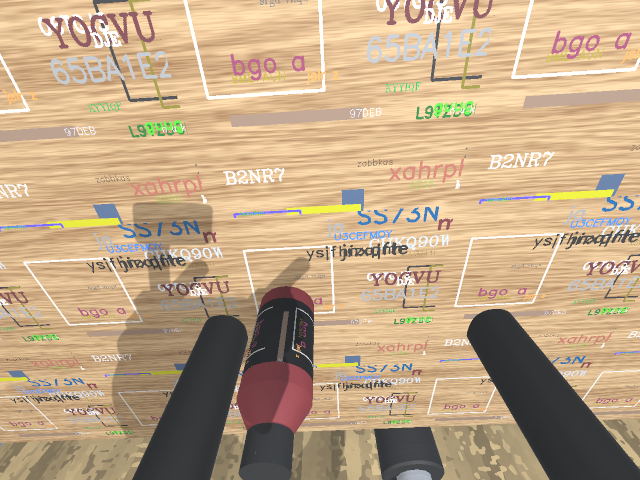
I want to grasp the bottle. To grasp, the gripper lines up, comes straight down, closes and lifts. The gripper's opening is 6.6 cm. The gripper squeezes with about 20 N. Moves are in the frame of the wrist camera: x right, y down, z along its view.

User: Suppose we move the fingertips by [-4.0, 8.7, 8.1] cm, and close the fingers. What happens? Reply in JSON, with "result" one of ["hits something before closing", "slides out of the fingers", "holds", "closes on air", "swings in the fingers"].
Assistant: {"result": "holds"}

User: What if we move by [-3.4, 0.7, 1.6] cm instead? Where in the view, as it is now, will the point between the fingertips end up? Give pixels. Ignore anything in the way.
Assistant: [255, 334]

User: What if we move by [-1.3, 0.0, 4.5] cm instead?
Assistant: [316, 297]

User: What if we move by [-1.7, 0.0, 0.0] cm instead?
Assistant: [302, 328]

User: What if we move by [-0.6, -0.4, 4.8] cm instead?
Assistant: [331, 286]
